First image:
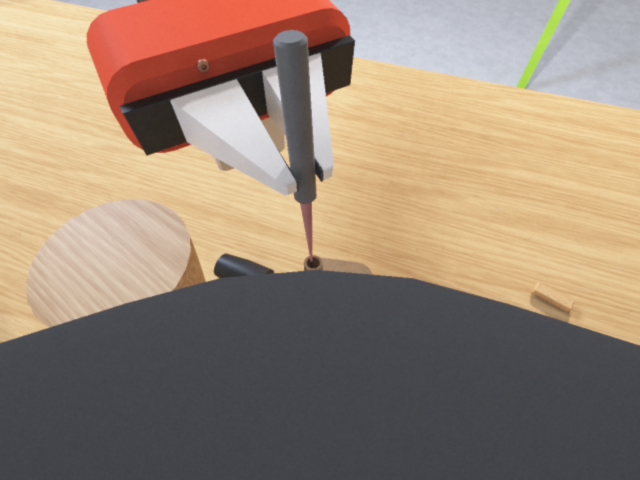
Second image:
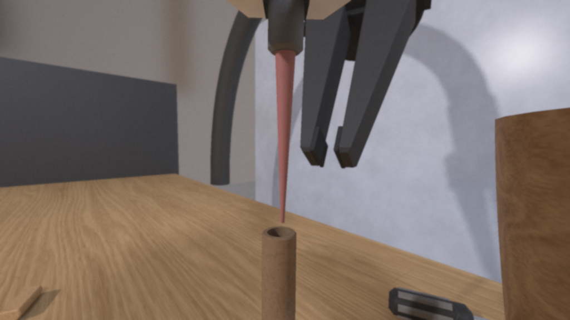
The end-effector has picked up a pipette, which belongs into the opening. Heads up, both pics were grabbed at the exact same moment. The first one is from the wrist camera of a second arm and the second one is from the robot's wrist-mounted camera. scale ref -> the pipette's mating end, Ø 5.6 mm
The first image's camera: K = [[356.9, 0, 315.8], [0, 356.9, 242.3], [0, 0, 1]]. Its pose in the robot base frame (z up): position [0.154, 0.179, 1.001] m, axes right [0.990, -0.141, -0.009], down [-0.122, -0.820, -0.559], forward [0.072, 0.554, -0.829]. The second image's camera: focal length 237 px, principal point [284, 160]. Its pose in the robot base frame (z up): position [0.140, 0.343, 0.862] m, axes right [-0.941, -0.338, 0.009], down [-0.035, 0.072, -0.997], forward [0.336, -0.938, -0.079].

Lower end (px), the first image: [311, 260]
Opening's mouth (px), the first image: [313, 262]
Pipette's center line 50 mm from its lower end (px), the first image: [305, 195]
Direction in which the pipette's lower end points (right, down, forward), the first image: [0.04, 0.59, 0.80]
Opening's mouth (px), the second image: [279, 232]
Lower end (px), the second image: [282, 222]
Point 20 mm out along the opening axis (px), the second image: [279, 166]
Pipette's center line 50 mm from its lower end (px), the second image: [285, 48]
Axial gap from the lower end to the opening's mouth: 3 mm
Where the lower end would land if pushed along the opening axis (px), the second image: [282, 232]
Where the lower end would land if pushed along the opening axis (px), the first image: [311, 263]

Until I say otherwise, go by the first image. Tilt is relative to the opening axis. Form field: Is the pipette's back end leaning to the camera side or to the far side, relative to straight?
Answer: The back end leans 3° to the far side.

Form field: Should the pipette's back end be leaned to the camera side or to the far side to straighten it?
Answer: The back end should be leaned 3° to the camera side.
